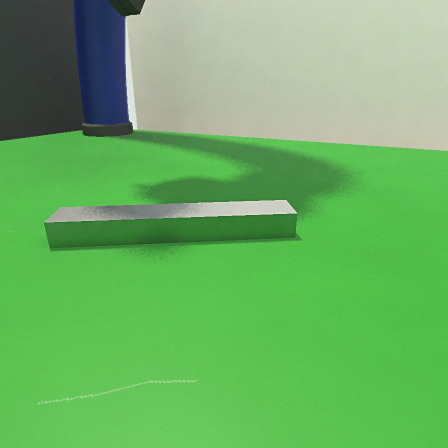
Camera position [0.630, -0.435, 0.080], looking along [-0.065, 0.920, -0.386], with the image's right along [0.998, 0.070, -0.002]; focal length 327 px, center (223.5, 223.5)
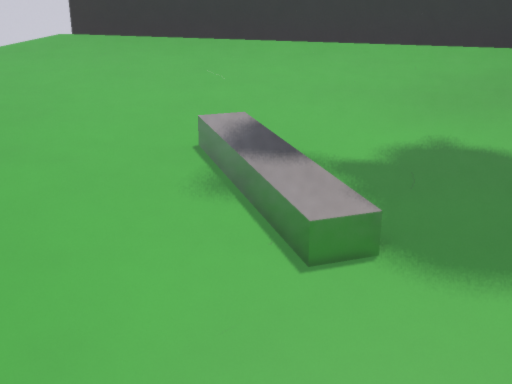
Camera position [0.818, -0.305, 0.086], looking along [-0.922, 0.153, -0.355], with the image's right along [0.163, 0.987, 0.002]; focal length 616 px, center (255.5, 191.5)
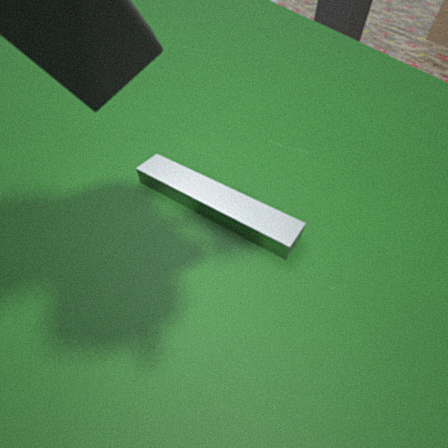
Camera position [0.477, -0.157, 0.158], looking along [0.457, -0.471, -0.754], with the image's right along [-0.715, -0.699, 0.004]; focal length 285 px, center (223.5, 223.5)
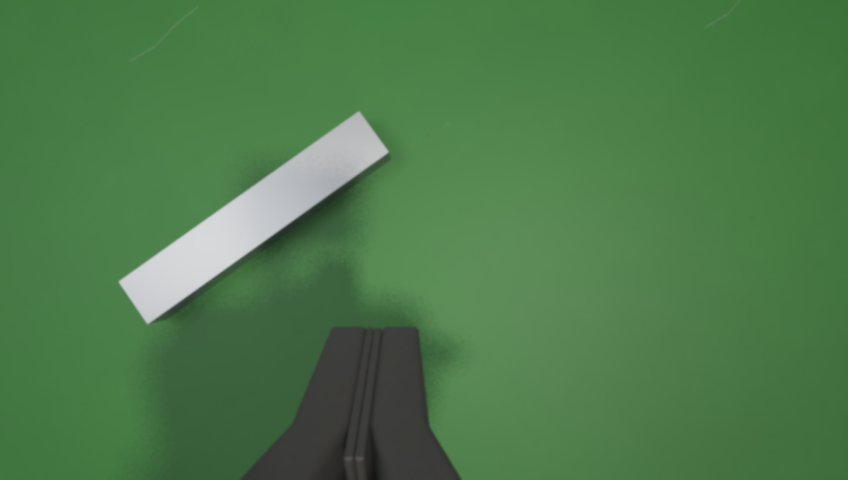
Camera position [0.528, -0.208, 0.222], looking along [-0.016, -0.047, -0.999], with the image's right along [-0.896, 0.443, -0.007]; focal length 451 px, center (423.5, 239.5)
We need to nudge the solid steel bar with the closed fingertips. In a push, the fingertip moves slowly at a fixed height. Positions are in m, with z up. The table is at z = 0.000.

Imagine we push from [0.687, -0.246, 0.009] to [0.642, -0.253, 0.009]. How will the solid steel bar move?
It slides along with almost no turn.
